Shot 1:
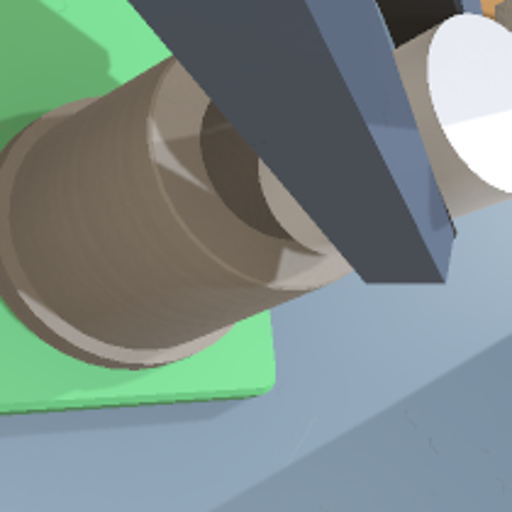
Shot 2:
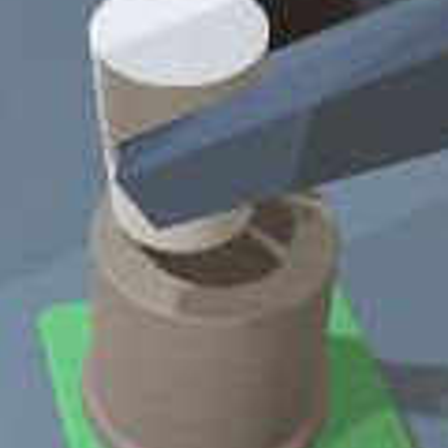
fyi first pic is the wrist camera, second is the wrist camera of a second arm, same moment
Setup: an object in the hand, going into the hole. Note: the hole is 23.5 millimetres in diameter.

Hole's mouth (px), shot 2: [216, 230]

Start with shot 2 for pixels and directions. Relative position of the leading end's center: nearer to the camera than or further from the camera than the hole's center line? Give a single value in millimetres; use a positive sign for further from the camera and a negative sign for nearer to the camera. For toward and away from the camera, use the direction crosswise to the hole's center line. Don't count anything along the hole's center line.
3
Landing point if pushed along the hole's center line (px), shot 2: [182, 215]
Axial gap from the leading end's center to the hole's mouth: 3 mm
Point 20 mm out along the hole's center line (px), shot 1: [379, 106]
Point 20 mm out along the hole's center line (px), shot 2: [223, 125]

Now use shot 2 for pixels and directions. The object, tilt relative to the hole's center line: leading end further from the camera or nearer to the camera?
Further
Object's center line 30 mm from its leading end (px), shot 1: [488, 107]
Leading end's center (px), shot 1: [323, 181]
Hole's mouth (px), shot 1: [280, 156]

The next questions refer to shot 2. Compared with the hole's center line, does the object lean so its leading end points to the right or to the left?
Right

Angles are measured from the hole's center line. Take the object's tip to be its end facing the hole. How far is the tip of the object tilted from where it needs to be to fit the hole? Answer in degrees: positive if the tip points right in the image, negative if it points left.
+3°
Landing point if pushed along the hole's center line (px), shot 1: [309, 188]
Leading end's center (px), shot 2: [183, 201]
